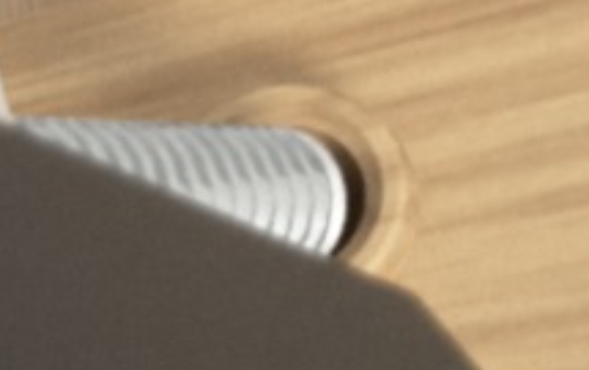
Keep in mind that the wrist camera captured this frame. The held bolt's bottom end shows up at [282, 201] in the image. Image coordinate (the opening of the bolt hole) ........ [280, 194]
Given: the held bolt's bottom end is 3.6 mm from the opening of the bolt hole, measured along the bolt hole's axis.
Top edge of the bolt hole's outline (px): [272, 121]
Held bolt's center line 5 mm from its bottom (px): [234, 201]
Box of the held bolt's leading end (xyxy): [219, 127, 347, 276]
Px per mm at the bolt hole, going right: 15.6
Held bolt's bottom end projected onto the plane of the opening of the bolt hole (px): [296, 216]
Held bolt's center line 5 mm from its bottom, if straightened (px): [261, 181]
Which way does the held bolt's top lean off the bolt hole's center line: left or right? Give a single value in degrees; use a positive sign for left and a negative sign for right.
22
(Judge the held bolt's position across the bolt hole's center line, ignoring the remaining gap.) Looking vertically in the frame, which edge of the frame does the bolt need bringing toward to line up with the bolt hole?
The top edge
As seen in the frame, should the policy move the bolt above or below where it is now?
Above
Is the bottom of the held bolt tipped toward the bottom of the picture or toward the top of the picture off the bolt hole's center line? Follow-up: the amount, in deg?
10° up
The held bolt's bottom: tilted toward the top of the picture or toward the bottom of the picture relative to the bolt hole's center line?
Up
